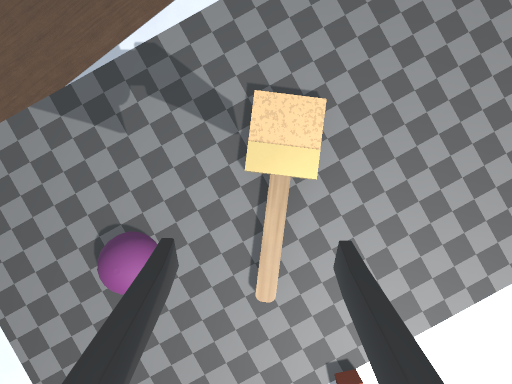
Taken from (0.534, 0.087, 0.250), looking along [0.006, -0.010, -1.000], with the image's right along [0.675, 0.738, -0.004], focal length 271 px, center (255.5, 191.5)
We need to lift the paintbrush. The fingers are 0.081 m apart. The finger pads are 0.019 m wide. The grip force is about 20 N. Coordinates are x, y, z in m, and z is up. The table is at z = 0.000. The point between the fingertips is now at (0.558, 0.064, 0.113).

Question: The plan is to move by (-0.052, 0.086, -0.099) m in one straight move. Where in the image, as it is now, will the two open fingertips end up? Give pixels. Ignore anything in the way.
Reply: (242, 115) and (335, 116)

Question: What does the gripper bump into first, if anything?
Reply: Nothing

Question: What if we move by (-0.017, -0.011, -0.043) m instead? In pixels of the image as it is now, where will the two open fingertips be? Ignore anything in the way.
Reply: (166, 230) and (287, 232)

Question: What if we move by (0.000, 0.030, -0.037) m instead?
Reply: (227, 208) and (353, 209)

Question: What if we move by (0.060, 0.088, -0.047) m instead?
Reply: (351, 214) and (471, 216)

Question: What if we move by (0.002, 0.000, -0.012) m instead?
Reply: (185, 250) and (331, 252)
